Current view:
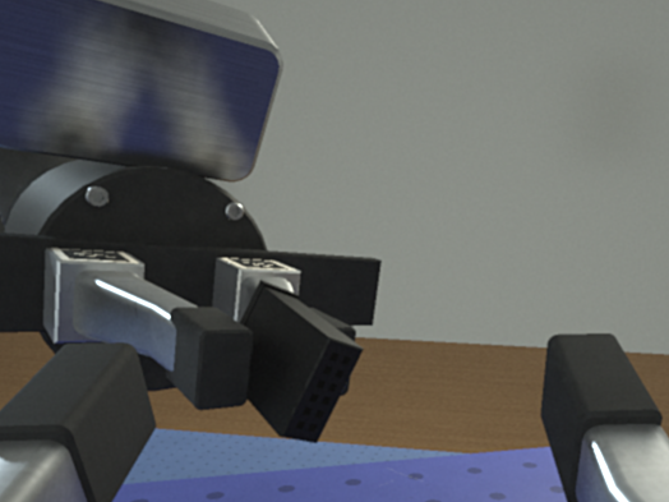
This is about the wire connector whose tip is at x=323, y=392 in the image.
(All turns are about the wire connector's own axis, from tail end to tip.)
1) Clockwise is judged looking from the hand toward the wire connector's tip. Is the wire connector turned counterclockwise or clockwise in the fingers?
counterclockwise

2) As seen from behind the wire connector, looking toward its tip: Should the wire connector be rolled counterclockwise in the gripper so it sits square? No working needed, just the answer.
no

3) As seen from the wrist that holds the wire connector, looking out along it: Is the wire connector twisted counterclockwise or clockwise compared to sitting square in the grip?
counterclockwise
